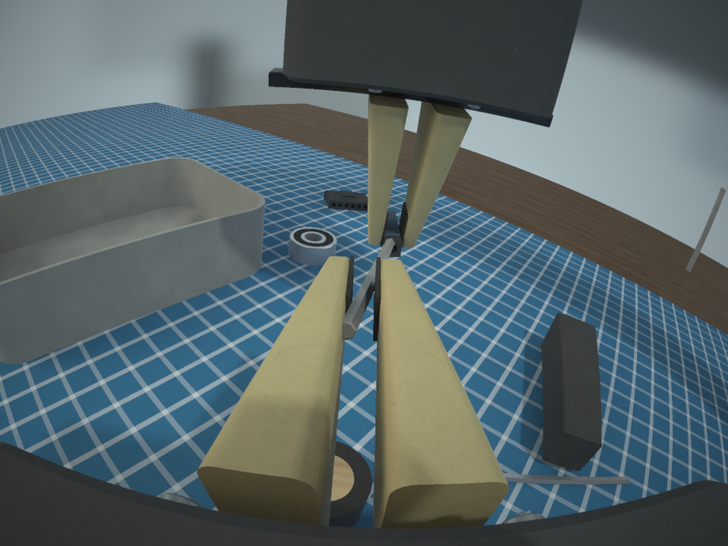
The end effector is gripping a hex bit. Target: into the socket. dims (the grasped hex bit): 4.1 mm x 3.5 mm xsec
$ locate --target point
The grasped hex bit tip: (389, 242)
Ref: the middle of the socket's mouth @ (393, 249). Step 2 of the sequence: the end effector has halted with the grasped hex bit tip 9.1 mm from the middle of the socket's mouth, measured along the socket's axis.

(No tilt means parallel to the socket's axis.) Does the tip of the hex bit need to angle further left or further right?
Further left
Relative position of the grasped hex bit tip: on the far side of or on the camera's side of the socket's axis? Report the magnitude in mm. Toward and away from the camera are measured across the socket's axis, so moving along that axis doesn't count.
8.1 mm to the camera's side
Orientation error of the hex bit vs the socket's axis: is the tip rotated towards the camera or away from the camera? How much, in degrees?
17.2° away
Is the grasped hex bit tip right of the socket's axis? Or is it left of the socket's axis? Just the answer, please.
Left
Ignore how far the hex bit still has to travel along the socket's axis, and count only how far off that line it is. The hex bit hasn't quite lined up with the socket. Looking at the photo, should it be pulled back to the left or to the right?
It should be pulled back to the right.
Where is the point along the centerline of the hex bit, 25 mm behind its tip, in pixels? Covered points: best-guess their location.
(382, 258)
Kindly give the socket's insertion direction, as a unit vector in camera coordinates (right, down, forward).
[0.00, -0.53, 0.85]
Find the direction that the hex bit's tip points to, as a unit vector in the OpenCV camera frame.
[0.18, -0.27, 0.95]
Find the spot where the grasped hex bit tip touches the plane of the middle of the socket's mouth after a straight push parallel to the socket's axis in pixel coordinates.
(388, 232)
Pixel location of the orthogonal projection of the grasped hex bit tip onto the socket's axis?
(394, 259)
